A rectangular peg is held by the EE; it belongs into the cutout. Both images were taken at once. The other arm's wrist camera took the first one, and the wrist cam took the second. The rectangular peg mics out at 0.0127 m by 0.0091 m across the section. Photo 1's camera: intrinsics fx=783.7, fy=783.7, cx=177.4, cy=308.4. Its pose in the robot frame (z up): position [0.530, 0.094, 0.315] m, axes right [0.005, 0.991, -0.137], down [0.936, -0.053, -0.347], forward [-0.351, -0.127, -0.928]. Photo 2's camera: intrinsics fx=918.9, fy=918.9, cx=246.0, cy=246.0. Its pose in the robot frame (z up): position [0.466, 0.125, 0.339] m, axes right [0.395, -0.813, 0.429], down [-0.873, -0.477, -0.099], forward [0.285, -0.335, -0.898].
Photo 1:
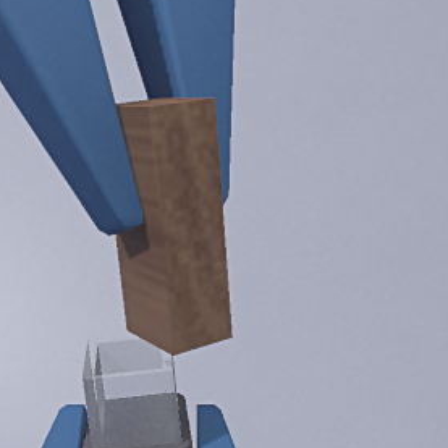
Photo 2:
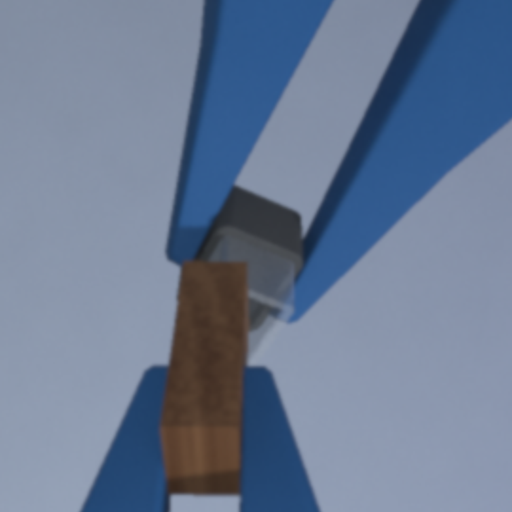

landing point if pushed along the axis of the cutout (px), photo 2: [219, 270]
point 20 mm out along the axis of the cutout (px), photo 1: [112, 221]
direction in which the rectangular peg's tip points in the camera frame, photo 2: [0.03, -0.61, 0.79]
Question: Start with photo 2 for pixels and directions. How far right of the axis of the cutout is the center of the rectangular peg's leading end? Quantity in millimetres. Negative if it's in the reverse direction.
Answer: -3
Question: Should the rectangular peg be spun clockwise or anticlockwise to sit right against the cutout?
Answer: clockwise
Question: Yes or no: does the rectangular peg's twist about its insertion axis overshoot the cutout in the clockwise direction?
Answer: No
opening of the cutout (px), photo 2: [235, 328]
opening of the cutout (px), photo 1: [128, 353]
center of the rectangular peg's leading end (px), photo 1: [178, 334]
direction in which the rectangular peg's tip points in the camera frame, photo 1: [0.09, 0.94, 0.31]
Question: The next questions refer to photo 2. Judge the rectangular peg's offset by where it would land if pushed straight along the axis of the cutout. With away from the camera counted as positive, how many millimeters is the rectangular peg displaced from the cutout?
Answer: -12 mm
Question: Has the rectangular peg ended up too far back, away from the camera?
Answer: No
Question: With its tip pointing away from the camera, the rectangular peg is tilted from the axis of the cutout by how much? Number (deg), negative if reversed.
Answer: 0
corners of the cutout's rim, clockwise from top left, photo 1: [97, 341], [159, 334], [162, 367], [93, 374]
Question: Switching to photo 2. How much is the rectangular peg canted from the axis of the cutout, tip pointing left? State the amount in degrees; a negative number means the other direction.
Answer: 0
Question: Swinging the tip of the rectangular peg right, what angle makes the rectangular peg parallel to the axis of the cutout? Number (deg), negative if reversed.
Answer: 0
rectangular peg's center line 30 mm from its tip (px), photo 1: [155, 106]
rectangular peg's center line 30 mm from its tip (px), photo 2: [202, 459]
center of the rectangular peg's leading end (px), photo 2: [217, 295]
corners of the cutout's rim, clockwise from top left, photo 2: [225, 289], [282, 311], [244, 365], [190, 345]
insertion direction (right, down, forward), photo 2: [0.03, -0.61, 0.79]
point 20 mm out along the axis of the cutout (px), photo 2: [229, 425]
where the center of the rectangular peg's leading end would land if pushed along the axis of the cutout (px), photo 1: [181, 373]
